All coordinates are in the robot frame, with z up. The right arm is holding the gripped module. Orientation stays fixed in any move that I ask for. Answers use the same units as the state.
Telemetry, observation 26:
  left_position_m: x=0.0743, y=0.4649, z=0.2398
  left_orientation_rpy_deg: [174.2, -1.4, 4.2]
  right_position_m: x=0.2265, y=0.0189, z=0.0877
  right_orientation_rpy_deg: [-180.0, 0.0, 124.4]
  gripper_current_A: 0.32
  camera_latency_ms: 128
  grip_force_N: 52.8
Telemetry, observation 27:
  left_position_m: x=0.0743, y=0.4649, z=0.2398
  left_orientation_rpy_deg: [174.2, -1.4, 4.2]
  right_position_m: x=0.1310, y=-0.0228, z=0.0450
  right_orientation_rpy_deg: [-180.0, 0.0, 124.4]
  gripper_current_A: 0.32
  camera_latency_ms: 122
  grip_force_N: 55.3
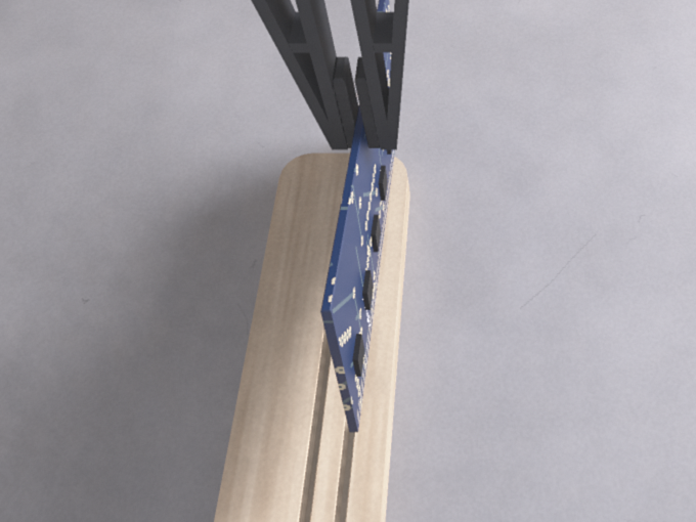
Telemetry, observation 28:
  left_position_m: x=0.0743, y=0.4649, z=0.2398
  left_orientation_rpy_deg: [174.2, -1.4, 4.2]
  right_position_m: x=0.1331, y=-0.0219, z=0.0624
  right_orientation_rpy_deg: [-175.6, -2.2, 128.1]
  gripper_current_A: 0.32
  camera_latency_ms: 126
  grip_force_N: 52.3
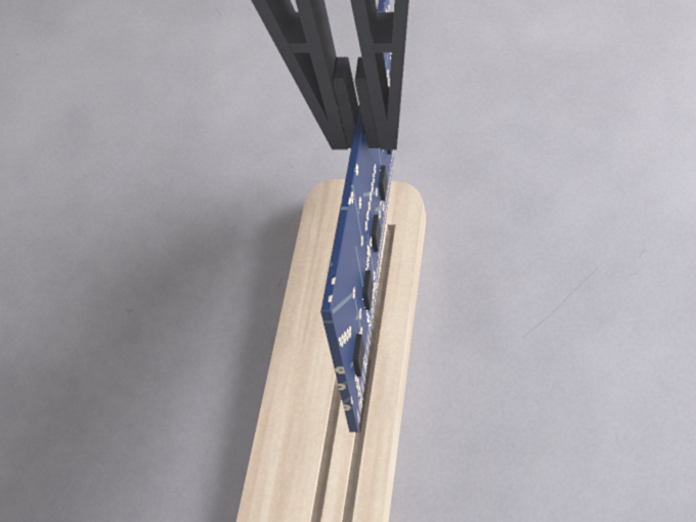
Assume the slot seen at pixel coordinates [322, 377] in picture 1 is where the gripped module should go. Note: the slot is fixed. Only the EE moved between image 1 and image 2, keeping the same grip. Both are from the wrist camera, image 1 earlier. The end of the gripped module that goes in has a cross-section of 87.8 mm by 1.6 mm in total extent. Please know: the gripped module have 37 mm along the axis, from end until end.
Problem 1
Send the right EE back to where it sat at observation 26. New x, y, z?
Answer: x=0.2265, y=0.0189, z=0.0877

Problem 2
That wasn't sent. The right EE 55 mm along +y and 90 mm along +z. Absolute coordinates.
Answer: x=0.1331, y=0.0331, z=0.1524
